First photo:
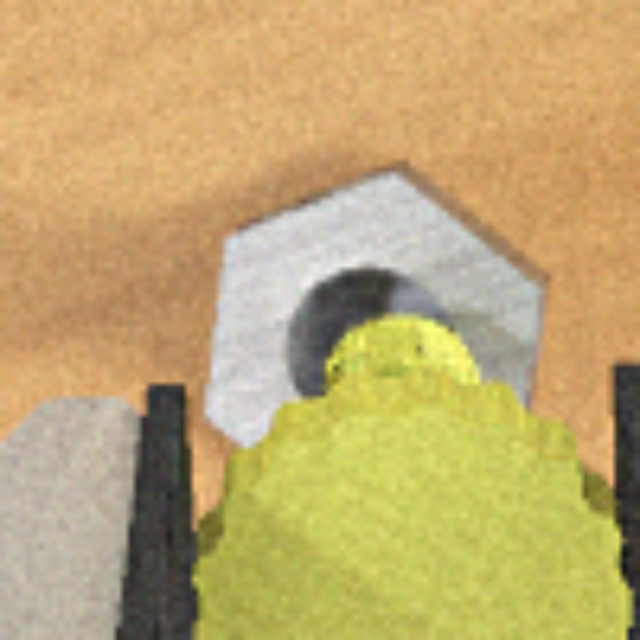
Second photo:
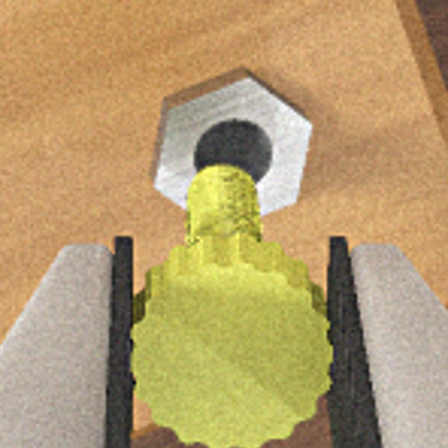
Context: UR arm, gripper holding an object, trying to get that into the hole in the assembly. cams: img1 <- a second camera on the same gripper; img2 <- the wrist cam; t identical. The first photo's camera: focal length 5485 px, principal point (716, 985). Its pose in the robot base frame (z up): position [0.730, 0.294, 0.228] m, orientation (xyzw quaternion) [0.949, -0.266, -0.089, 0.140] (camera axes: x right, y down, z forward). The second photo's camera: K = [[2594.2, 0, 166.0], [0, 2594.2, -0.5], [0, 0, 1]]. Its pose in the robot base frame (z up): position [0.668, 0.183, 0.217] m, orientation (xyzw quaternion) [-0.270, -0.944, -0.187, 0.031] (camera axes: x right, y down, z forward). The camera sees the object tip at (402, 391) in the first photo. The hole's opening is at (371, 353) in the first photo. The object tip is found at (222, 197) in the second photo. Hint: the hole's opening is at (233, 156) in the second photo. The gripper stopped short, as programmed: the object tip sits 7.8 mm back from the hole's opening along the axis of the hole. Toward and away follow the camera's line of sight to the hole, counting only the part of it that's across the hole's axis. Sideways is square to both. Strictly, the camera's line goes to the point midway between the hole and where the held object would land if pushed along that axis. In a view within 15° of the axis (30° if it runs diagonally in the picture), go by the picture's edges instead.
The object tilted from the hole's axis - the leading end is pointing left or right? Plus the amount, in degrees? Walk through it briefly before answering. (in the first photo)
Leading end at (402, 391)
20 mm back along its center line: (410, 539)
If it were straight, that would be at (313, 516)
The difference has a component of 95.2 px right
At about 29.51 px/mm, that's 95.2 / 29.51 = 3.2 mm
Its tail end leans asin(3.2 / 20) = 9° that way, so its leading end points left
So: left, 9 degrees
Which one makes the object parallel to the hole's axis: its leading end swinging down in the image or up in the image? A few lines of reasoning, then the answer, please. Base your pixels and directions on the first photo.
Leading end at (402, 391)
20 mm back along its center line: (410, 539)
If it were straight, that would be at (313, 516)
The difference has a component of 22.6 px down in the image
At about 29.08 px/mm, that's 22.6 / 29.08 = 0.8 mm
Its tail end leans asin(0.8 / 20) = 2° that way, so its leading end points up in the image
So: down
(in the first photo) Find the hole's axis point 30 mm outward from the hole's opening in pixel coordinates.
(232, 537)
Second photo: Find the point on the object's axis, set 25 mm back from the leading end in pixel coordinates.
(229, 328)
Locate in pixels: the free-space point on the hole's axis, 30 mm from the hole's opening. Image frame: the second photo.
(309, 318)
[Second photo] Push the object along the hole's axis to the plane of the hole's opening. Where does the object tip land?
(205, 159)
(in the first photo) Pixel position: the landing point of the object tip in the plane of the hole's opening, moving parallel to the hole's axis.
(432, 348)
